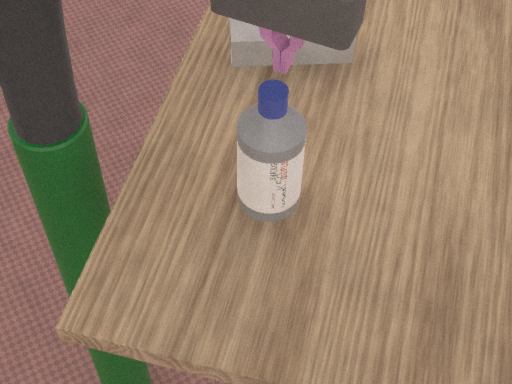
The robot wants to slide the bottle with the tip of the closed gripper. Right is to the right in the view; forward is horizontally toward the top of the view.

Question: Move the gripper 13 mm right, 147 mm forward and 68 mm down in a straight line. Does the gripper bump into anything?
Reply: No
